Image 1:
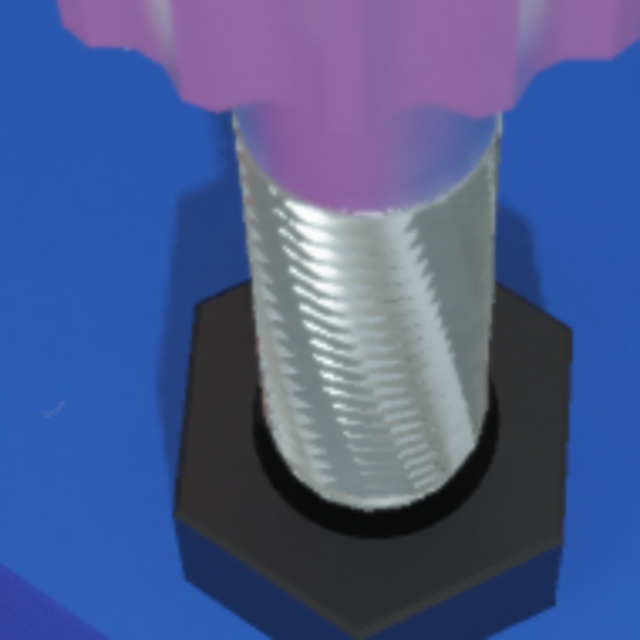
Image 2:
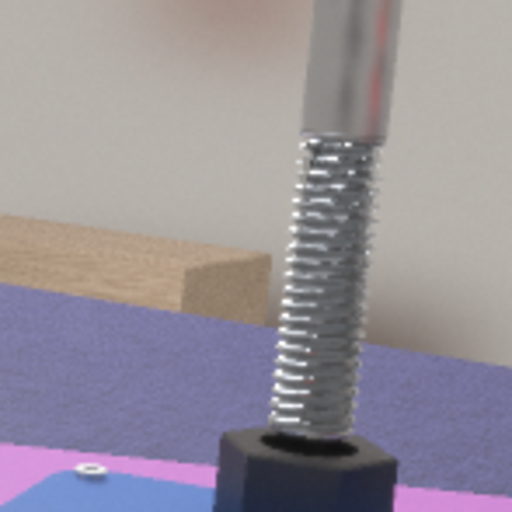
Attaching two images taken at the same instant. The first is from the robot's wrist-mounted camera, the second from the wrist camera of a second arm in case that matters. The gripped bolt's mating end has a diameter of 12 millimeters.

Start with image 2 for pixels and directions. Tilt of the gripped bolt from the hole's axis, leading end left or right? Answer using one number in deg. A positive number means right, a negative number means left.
0
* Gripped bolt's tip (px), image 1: [374, 405]
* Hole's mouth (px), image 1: [375, 417]
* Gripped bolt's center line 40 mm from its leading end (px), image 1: [367, 85]
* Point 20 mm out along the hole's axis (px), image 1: [374, 278]
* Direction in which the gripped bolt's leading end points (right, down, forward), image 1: [0.01, 0.50, 0.87]
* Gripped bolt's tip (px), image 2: [310, 430]
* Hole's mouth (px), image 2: [309, 444]
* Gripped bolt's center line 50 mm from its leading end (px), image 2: [352, 56]
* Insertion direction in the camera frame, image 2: [-0.10, 0.99, 0.05]
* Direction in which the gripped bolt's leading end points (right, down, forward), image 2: [-0.11, 0.99, 0.04]
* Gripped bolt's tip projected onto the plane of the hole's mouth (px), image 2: [309, 444]
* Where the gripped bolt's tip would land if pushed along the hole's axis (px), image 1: [374, 418]
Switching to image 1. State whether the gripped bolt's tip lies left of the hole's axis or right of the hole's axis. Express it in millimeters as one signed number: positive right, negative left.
0.0
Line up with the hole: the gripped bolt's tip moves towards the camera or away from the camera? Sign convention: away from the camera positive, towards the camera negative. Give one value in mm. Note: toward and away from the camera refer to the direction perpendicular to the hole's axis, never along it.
0.0
